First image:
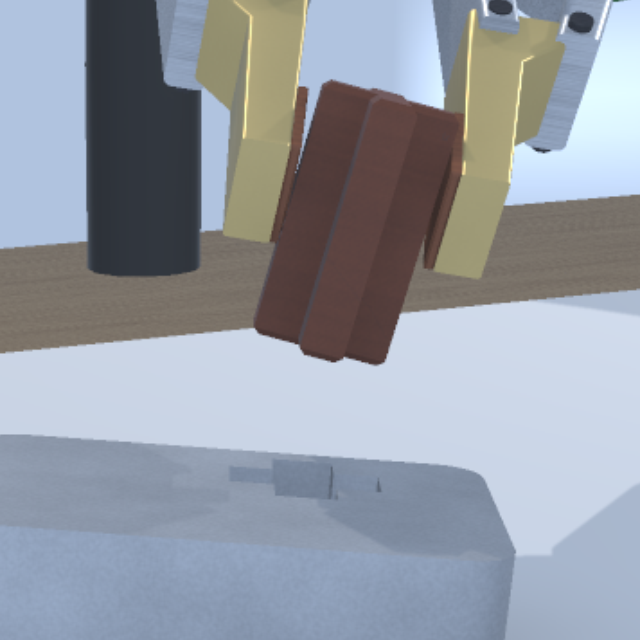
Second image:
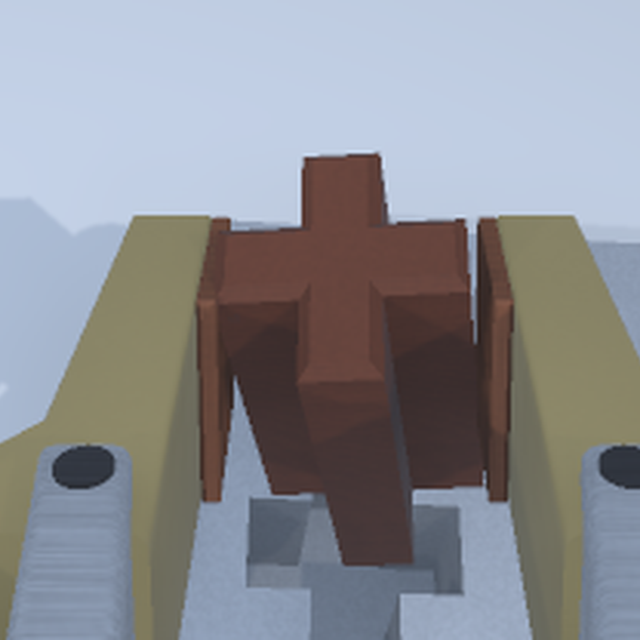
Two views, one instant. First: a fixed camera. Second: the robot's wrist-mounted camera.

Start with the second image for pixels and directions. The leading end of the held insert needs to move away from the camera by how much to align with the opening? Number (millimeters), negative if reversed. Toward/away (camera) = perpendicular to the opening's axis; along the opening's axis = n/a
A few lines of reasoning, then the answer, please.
The second image: leading end at (377,462), opening at (355,545)
The first image: leading end at (316,347), opening at (304,478)
Let g be the gap along the axis, d the offset away from the second image's camera, and s the offset to the right in the second image
s ≈ 0.0 mm
In the second image it looks 9.3 mm out along the axis: 0.37 g + 0.93 d = 9.3
In the first image it looks 23.8 mm out along the axis: 0.97 g - 0.23 d + 0.05 s = 23.8
Solving: g = 24.6 mm, d = 0.2 mm
Answer: -0.2
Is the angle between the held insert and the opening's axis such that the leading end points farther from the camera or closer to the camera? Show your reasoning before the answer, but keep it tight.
Leading end at (377,462)
30 mm back along its center line: (354,335)
If it were straight, that would be at (412,335)
The difference has a component of 14.6 px closer to the camera
At about 8.88 px/mm, that's 14.6 / 8.88 = 1.6 mm
Its back end leans asin(1.6 / 30) = 3° that way, so its leading end points farther from the camera
Answer: farther
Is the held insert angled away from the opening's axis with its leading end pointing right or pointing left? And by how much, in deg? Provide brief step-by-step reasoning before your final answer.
Leading end at (377,462)
30 mm back along its center line: (354,335)
If it were straight, that would be at (412,335)
The difference has a component of 55.7 px left
At about 9.85 px/mm, that's 55.7 / 9.85 = 5.7 mm
Its back end leans asin(5.7 / 30) = 11° that way, so its leading end points right
Answer: 11° right
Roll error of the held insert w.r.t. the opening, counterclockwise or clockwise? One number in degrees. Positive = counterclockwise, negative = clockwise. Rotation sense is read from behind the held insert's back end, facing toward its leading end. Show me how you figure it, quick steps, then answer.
Across its leading end, its midline runs from (284,466) to (471,458)
Matched to the opening, that would run from (284,466) to (471,458)
So it's rolled about 0°
Answer: 0
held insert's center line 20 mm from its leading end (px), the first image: (349,239)
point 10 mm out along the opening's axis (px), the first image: (309,425)
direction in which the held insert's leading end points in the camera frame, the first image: [-0.25, 0.92, 0.31]
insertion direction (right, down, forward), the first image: [-0.05, 0.95, 0.31]
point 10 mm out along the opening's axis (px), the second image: (363,514)
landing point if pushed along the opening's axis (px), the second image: (355,544)
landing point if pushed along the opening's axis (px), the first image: (303,479)
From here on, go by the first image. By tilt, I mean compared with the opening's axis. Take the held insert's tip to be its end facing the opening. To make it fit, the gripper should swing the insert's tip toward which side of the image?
Right
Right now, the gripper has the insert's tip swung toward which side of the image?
Left
